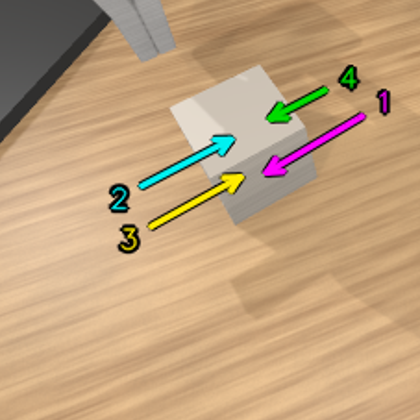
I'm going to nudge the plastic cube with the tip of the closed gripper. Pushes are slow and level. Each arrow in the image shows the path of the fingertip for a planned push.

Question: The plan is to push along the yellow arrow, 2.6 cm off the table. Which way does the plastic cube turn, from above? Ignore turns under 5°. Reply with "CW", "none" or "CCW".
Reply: CCW
